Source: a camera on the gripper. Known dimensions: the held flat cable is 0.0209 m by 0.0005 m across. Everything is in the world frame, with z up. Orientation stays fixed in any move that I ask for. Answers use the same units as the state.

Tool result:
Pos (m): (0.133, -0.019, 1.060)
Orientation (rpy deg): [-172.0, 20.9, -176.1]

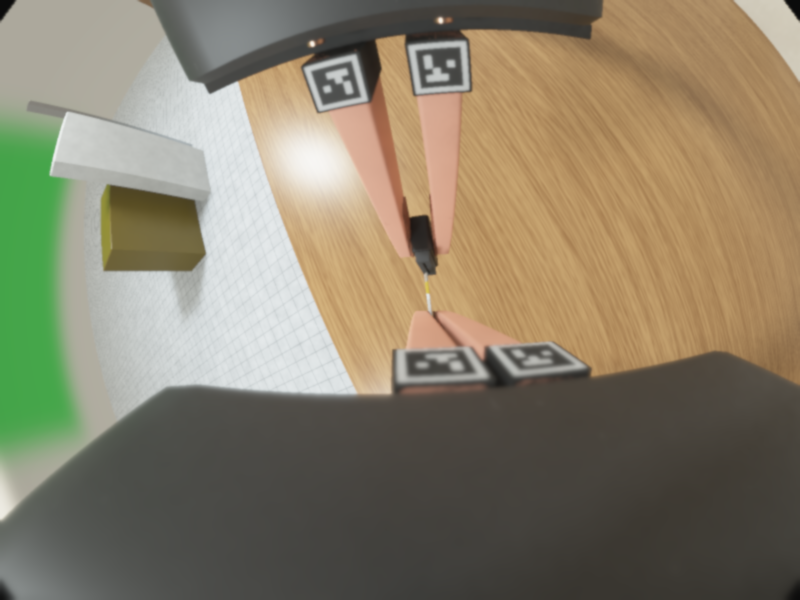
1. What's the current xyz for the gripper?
(0.133, -0.019, 1.060)
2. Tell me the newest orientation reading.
[-172.0, 20.9, -176.1]
